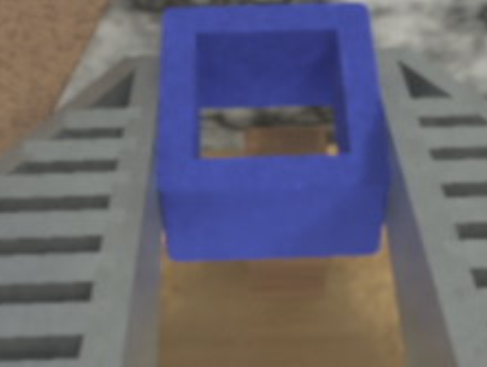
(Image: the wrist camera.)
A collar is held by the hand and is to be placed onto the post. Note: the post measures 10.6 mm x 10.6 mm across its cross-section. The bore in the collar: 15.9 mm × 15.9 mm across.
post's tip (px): (286, 157)
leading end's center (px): (269, 165)
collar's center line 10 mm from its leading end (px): (269, 116)
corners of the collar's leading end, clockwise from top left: (171, 84), (359, 79), (380, 256), (166, 263)
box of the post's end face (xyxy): [252, 128, 321, 188]
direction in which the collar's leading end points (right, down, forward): [0.02, 0.69, 0.73]
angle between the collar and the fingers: 71.4 degrees
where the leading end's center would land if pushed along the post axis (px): (269, 202)

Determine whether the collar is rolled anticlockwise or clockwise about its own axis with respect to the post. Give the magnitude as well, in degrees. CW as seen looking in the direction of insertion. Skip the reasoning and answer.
0.0 degrees

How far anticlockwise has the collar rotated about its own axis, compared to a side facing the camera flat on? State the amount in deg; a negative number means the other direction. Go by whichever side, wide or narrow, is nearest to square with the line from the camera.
2.2

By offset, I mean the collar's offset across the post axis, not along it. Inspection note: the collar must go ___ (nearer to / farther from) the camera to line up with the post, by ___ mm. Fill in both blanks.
Farther from, 6.3 mm
